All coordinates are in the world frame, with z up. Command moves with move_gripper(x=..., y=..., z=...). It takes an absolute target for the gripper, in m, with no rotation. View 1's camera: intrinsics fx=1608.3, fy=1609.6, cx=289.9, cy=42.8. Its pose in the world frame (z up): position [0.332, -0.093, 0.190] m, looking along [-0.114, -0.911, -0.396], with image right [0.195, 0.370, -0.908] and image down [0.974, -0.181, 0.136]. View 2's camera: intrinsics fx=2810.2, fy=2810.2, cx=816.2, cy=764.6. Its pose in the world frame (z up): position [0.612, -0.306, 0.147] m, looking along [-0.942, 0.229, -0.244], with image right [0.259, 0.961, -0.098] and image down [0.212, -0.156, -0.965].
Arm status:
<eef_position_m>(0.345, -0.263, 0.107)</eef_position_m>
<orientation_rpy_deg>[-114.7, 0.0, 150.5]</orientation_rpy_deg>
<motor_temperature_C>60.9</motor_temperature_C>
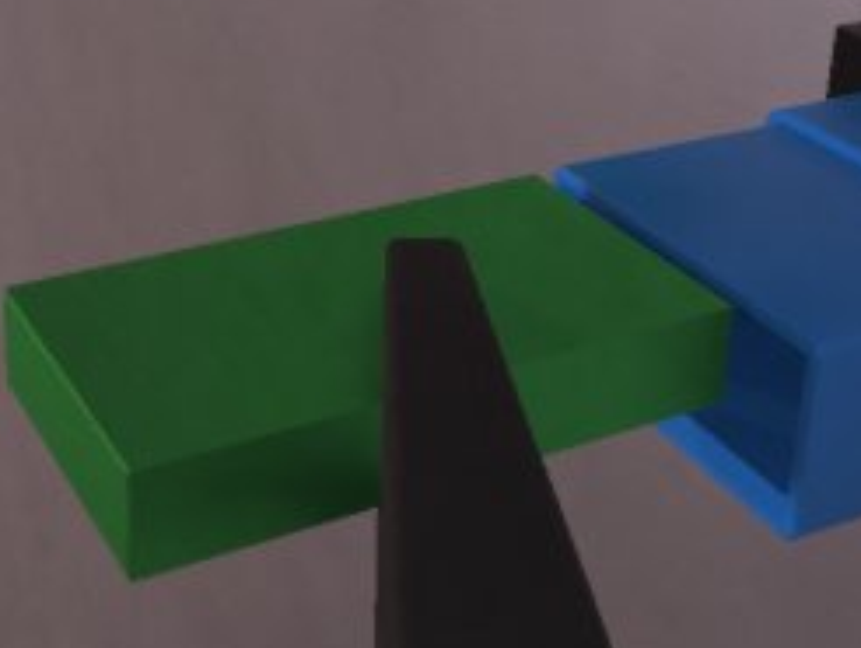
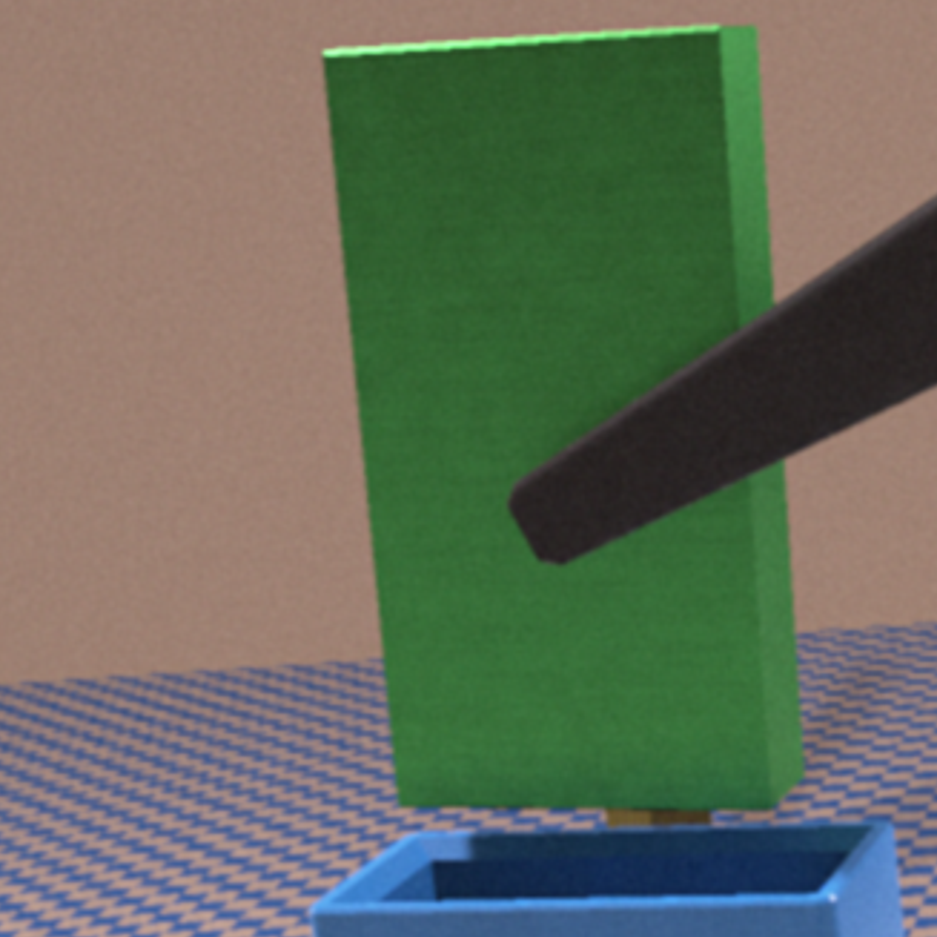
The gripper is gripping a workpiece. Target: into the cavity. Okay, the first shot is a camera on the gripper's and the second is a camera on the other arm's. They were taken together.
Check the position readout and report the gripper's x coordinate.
0.345

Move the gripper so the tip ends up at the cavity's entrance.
move_gripper(x=0.353, y=-0.265, z=0.102)
